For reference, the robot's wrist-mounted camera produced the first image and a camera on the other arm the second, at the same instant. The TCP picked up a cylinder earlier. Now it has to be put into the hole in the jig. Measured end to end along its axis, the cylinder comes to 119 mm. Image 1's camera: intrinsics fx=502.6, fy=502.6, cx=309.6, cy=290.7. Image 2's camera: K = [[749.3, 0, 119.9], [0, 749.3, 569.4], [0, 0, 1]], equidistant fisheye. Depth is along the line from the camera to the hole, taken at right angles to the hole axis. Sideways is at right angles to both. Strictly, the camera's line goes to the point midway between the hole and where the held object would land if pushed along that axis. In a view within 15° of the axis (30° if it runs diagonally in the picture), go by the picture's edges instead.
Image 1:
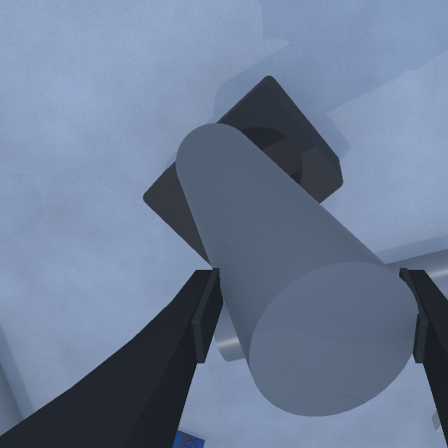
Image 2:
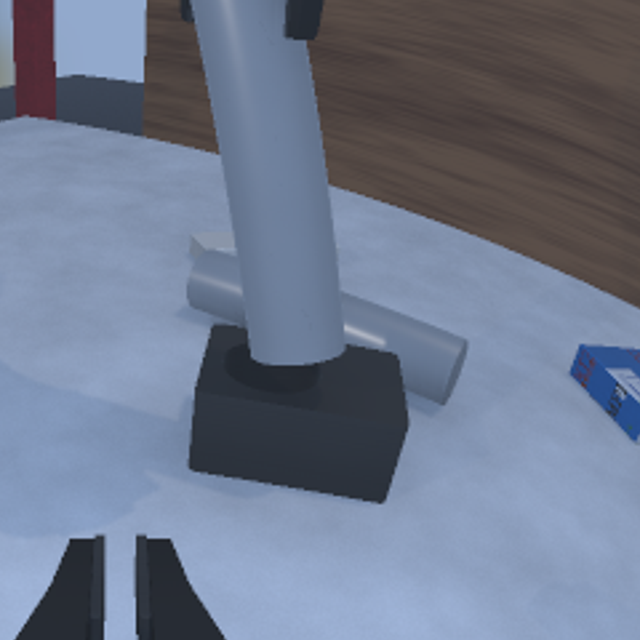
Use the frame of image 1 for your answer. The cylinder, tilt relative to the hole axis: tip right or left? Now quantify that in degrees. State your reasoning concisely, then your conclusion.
Tip at (217, 164)
50 mm back along its center line: (246, 208)
If it were straight, that would be at (187, 215)
The difference has a component of 52.0 px right
At about 3.81 px/mm, that's 52.0 / 3.81 = 13.6 mm
Its back end leans asin(13.6 / 50) = 16° that way, so its tip points left
Answer: Left, 16°
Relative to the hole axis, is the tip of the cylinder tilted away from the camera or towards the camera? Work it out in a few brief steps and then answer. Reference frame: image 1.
Tip at (217, 164)
50 mm back along its center line: (246, 208)
If it were straight, that would be at (187, 215)
The difference has a component of 27.1 px towards the camera
At about 3.43 px/mm, that's 27.1 / 3.43 = 7.9 mm
Its back end leans asin(7.9 / 50) = 9° that way, so its tip points away from the camera
Answer: Away
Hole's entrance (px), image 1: (260, 170)
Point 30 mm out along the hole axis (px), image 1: (252, 195)
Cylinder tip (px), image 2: (298, 350)
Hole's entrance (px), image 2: (271, 366)
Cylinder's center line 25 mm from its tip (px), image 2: (288, 269)
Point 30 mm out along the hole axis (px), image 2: (284, 282)
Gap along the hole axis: 14.5 mm
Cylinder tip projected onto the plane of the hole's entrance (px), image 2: (291, 390)
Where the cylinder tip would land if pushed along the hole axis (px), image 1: (223, 154)
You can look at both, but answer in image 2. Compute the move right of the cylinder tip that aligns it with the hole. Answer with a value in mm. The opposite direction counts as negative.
-7.3
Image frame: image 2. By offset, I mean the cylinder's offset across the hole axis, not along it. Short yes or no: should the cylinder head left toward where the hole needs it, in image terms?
Yes
